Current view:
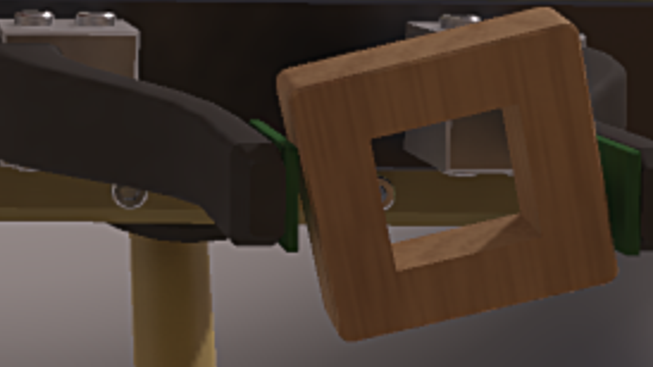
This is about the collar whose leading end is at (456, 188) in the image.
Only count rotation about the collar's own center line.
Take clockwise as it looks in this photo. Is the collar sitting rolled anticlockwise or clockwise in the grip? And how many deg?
15° anticlockwise

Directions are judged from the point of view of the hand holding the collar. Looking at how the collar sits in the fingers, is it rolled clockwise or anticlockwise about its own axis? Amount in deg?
15° clockwise
